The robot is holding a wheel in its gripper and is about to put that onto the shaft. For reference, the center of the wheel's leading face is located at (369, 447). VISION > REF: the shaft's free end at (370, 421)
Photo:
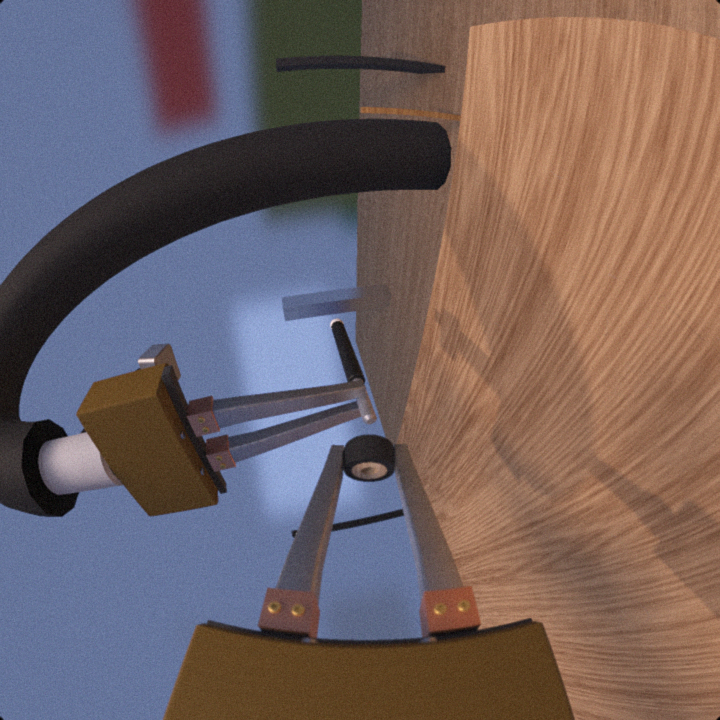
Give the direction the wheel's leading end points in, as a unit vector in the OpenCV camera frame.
[0.01, -0.67, 0.75]
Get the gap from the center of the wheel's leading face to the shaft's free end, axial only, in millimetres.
19
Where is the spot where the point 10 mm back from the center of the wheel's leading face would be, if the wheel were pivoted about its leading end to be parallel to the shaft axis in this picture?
(372, 459)
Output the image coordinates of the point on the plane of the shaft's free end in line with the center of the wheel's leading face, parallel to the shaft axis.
(362, 426)
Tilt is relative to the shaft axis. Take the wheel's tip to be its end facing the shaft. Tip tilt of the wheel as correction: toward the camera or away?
As correction, the tip should be tilted 8° away from the camera.
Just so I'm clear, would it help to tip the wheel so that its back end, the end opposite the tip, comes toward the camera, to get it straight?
Yes
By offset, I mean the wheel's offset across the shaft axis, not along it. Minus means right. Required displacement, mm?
-6 mm
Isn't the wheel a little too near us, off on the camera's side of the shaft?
No
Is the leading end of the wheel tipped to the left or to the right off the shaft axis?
Right
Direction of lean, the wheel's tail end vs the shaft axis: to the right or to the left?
Left
